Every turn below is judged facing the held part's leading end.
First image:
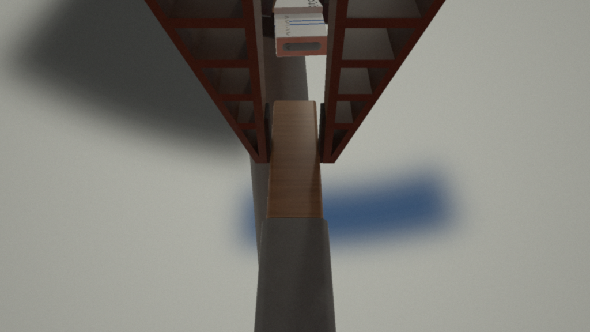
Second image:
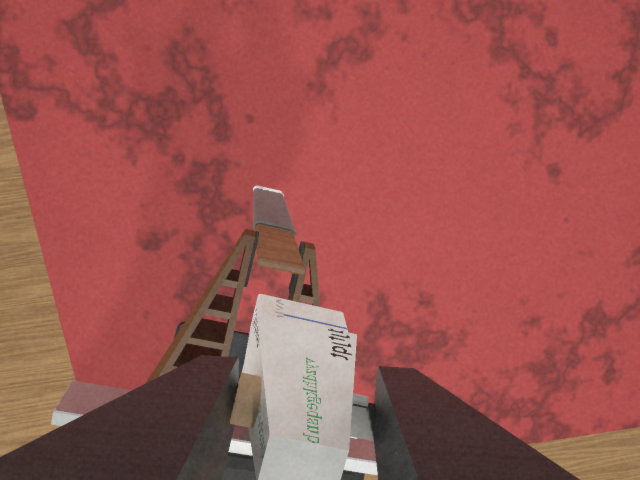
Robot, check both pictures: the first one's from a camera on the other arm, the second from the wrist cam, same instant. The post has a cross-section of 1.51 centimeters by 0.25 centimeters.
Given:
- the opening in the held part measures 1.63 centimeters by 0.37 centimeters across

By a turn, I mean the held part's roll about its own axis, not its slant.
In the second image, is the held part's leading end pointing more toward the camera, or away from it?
away
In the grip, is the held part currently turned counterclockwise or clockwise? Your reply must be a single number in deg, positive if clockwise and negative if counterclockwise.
-11
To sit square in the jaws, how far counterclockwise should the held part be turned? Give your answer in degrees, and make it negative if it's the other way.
-11
